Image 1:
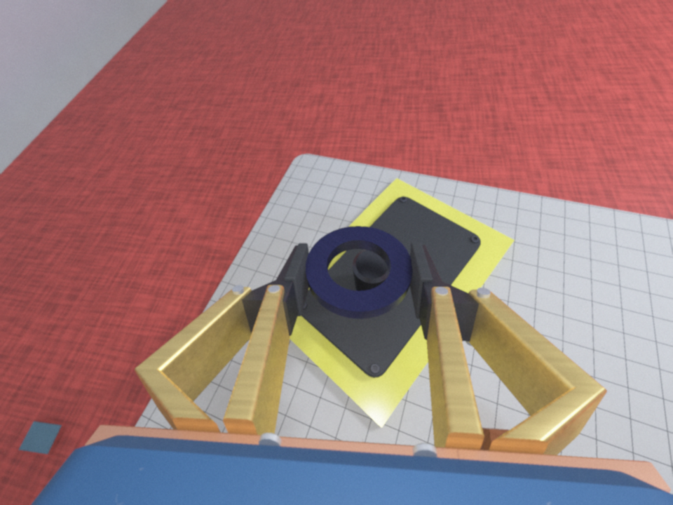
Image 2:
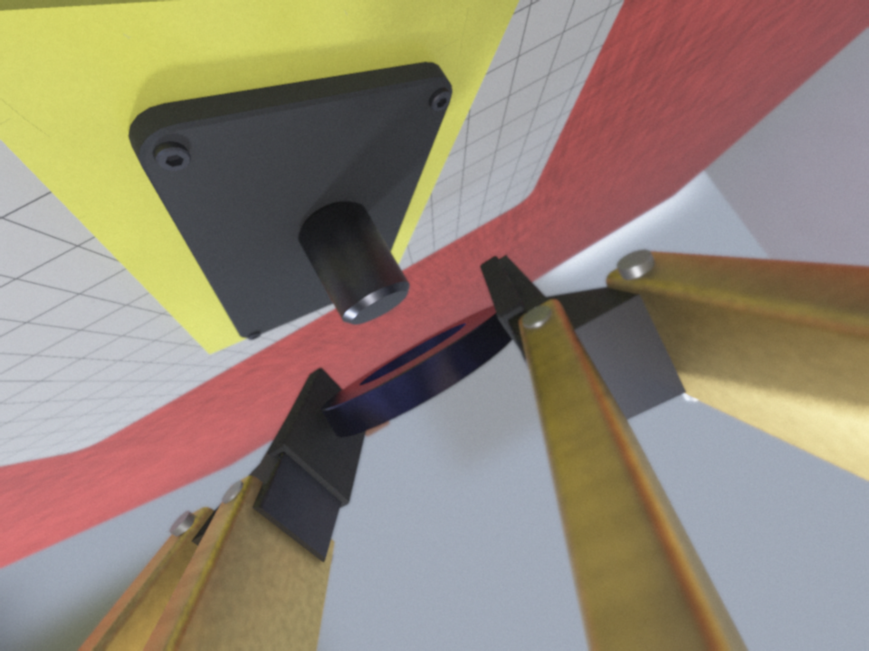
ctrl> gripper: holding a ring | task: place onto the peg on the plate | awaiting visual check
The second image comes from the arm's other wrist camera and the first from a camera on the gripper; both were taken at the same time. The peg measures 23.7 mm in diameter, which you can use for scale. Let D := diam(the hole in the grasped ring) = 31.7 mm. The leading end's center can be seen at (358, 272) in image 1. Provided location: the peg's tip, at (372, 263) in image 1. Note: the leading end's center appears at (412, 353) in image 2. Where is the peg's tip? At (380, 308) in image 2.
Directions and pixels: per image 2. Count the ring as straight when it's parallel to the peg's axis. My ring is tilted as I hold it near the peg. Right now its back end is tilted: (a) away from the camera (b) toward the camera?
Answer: a
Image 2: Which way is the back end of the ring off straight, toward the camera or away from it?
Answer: Away from the camera, by 11°.
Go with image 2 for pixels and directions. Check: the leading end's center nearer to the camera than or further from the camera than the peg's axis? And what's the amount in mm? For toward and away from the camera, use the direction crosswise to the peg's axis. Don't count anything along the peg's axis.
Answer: Nearer, 17 mm
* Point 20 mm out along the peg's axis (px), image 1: (372, 246)
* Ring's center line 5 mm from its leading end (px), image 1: (358, 266)
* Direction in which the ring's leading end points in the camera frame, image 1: [0.04, 0.64, 0.77]
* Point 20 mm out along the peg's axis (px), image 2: (412, 364)
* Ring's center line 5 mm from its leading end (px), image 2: (422, 369)
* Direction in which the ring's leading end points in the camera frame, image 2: [-0.49, -0.87, -0.05]
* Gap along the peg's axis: 19 mm
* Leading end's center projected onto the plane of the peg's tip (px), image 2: (377, 292)
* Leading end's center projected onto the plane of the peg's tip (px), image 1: (359, 286)
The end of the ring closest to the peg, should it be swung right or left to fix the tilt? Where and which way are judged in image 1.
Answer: It should be swung right.
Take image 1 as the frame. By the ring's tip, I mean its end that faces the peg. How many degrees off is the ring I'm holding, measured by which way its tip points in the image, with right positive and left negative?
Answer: -4°
